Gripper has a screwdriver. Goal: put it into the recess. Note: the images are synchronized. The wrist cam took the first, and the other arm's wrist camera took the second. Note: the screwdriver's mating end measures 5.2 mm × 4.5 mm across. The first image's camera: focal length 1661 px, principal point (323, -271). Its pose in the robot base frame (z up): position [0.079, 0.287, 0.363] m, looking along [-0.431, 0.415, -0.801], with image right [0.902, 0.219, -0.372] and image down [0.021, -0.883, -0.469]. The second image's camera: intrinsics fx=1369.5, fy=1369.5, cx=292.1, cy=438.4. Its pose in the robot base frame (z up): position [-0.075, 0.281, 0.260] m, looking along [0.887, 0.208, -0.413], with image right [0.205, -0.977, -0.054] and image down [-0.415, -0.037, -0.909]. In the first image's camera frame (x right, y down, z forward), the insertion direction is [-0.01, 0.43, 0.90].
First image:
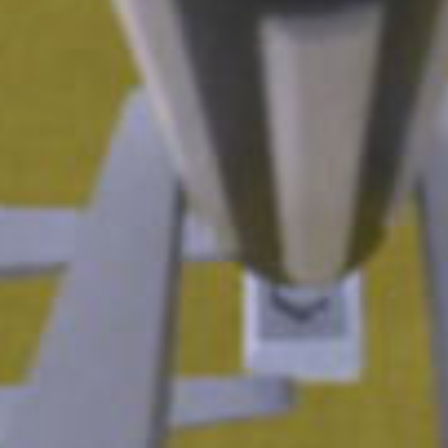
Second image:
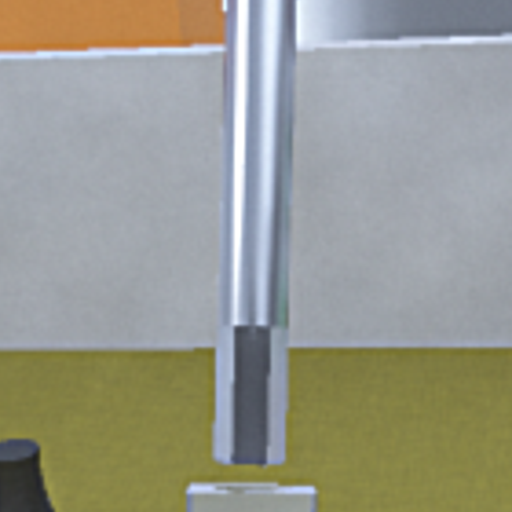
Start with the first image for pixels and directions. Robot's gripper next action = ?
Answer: It's lined up and straight, so slide it straight in.

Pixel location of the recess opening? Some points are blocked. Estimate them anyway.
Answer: (301, 287)

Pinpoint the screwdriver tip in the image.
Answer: (303, 282)

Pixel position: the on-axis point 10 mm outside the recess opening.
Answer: (301, 273)

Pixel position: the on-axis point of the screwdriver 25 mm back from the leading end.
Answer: (302, 242)

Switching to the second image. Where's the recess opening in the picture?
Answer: (252, 488)

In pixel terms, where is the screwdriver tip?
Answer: (249, 463)

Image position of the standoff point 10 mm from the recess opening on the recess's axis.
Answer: (254, 352)

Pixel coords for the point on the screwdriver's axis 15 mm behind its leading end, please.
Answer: (254, 259)

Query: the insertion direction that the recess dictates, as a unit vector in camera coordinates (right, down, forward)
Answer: [-0.02, 1.00, 0.03]

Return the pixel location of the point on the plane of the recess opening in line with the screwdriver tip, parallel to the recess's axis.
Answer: (248, 488)

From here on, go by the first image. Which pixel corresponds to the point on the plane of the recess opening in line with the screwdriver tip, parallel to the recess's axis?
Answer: (303, 285)

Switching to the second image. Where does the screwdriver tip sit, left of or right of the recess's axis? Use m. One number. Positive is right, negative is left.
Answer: 0.000
